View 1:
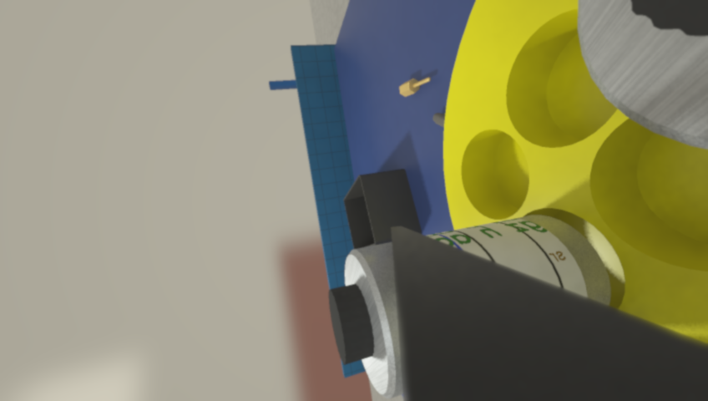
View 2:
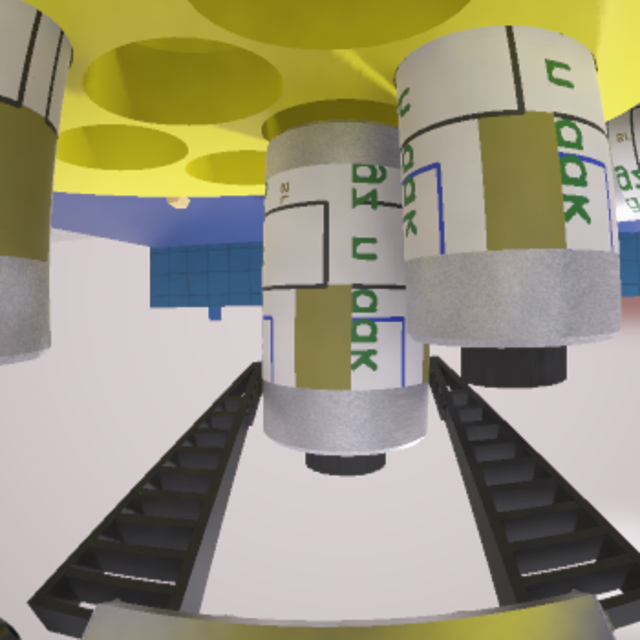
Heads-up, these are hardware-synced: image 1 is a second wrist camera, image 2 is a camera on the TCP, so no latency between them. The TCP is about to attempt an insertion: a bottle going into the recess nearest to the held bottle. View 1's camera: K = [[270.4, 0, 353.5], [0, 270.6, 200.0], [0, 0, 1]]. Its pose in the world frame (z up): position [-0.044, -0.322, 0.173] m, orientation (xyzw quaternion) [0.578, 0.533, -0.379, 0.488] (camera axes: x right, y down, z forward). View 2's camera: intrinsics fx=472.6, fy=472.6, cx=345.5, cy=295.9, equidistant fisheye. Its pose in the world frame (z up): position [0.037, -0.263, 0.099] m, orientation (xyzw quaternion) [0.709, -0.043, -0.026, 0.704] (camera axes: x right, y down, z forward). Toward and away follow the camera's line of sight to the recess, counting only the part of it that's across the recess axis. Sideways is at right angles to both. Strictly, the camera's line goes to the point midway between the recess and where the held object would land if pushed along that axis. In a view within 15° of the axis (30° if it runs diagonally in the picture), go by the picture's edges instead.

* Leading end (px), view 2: (346, 148)
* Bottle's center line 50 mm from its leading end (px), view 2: (346, 276)
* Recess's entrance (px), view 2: (342, 131)
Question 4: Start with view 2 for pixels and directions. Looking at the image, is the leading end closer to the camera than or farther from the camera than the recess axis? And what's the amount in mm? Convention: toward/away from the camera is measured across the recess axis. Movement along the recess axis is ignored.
Closer, 0.7 mm
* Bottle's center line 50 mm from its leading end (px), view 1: (472, 289)
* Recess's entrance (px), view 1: (556, 263)
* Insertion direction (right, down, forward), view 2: [-0.02, -1.00, 0.01]
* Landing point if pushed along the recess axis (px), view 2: (346, 131)
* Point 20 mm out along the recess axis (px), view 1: (528, 271)
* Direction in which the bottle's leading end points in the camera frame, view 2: [0.00, -1.00, 0.03]
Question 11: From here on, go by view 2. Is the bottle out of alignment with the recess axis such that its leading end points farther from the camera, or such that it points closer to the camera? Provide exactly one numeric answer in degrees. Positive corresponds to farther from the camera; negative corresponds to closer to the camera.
1
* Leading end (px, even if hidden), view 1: (547, 269)
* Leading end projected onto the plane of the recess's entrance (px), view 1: (557, 266)
